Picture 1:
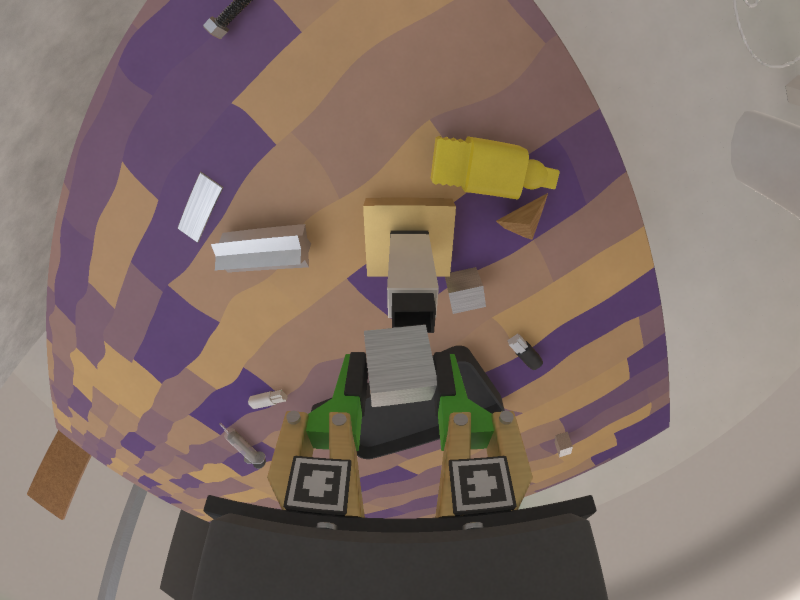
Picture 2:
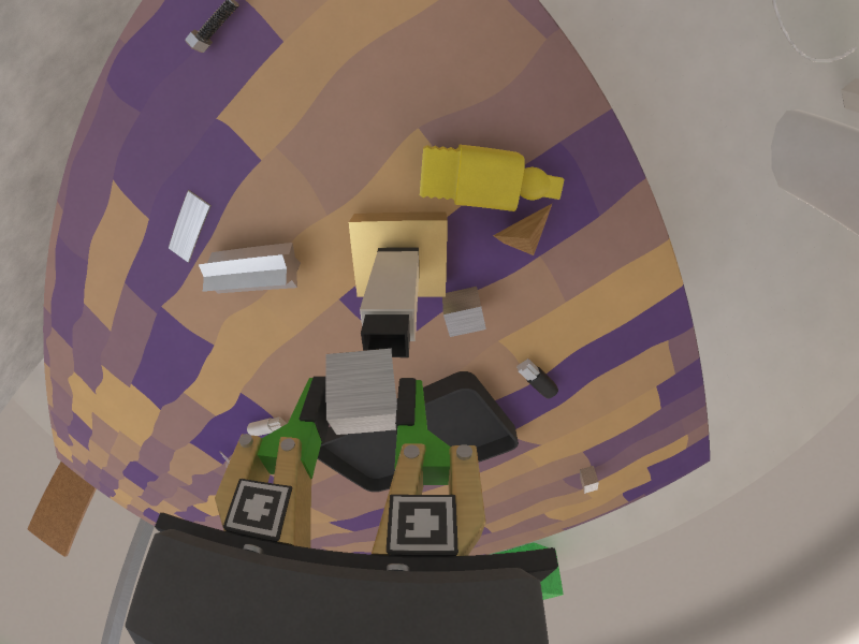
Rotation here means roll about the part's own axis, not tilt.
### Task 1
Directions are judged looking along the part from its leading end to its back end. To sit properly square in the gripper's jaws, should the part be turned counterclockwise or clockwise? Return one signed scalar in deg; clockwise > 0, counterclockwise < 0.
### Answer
3
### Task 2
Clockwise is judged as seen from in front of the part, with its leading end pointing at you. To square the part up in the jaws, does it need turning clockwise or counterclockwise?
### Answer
clockwise
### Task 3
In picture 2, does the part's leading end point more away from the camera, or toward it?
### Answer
away
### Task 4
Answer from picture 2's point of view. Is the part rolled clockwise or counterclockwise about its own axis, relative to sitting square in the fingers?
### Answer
clockwise
